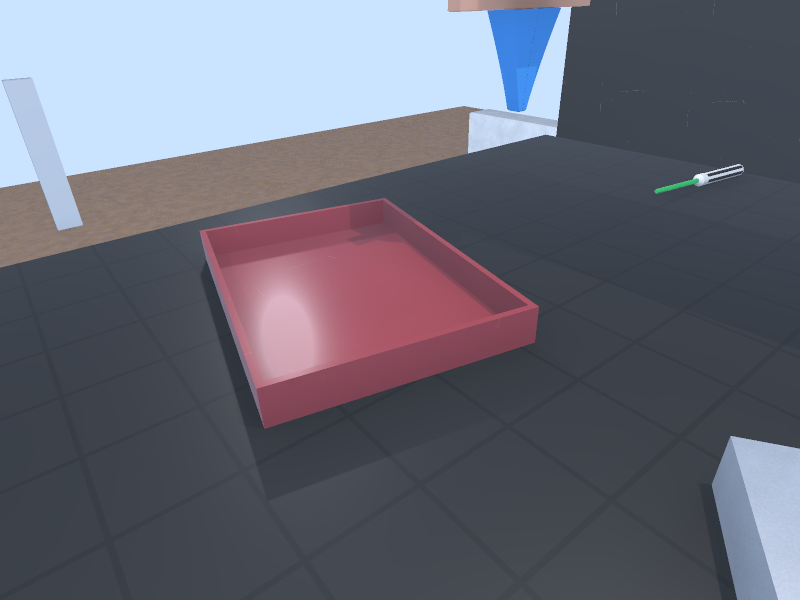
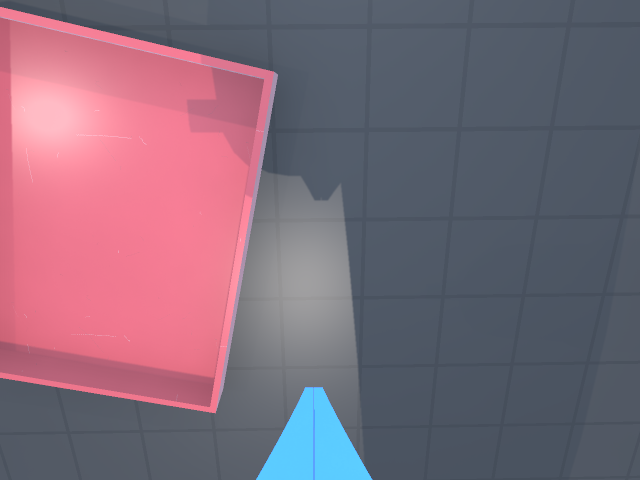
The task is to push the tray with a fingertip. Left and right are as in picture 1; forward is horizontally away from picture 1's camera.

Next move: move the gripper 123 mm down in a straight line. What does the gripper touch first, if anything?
The table
